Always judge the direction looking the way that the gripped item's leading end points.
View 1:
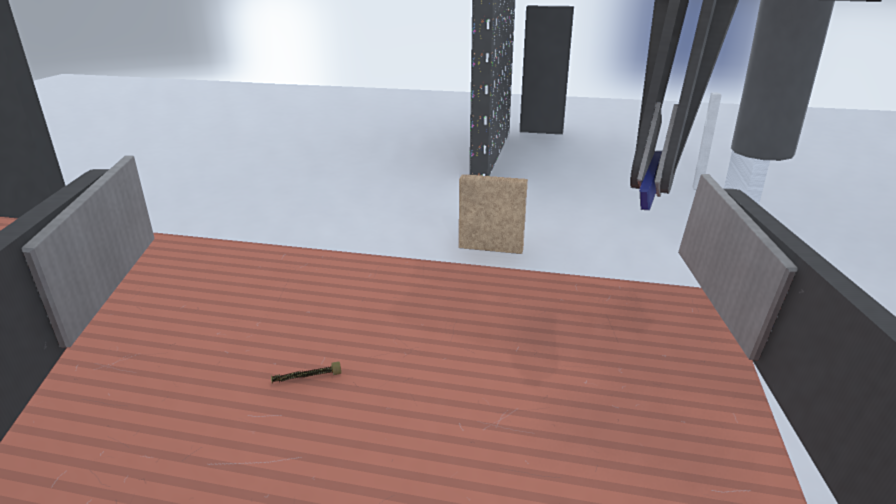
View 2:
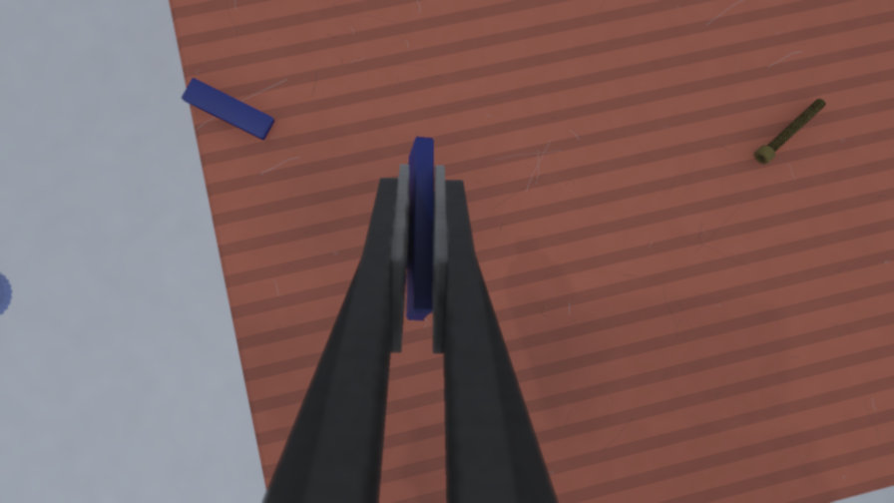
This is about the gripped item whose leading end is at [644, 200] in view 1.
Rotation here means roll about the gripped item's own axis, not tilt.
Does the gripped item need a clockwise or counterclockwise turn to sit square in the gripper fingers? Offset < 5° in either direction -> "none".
counterclockwise
